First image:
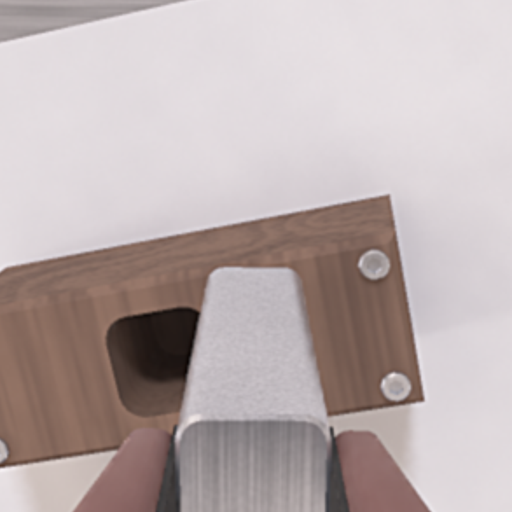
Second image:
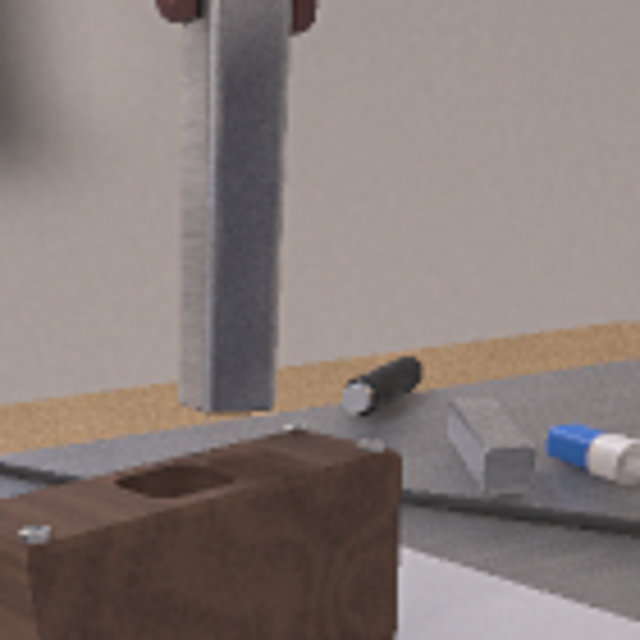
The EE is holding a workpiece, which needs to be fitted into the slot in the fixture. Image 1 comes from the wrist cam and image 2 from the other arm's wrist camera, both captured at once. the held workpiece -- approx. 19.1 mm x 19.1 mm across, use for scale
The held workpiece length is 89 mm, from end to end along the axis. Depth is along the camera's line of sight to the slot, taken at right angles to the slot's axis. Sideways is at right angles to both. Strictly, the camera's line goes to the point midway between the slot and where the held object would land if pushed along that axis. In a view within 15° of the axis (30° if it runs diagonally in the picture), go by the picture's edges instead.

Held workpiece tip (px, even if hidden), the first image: [254, 313]
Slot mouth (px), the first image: [164, 362]
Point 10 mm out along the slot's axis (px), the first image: [155, 377]
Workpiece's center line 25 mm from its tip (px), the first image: [253, 347]
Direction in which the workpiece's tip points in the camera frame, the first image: [0.02, -0.27, 0.96]
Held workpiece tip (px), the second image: [226, 407]
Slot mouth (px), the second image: [175, 480]
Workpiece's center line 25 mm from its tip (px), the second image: [229, 294]
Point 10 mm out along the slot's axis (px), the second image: [172, 435]
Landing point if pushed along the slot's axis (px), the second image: [228, 453]
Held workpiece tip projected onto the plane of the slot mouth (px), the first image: [259, 300]

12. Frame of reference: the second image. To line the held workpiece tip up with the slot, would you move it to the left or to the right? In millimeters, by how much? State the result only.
13.0 mm left

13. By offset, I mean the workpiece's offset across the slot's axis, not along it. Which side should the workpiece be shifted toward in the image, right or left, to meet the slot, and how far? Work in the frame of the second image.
Left, 13.0 mm

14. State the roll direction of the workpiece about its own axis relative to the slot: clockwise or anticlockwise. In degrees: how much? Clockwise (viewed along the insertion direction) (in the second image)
12° clockwise

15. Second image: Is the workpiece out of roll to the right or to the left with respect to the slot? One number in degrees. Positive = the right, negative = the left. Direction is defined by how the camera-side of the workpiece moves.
-12

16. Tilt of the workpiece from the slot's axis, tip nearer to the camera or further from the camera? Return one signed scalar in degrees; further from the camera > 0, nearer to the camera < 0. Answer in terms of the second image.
-3

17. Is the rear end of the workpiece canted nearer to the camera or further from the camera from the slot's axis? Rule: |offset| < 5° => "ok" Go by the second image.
ok

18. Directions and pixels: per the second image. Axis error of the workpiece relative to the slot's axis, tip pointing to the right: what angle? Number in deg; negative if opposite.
-4

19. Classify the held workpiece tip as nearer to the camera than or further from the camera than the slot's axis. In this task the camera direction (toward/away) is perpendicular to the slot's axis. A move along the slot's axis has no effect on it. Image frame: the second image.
Further

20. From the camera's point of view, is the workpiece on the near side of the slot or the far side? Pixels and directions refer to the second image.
The far side.

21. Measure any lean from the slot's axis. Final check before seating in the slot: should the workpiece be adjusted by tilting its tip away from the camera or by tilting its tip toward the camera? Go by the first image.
It should be adjusted by tilting its tip 3° toward the camera.

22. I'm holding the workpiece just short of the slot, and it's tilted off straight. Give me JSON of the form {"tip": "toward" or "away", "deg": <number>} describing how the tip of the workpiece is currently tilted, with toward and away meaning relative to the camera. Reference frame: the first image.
{"tip": "away", "deg": 3}
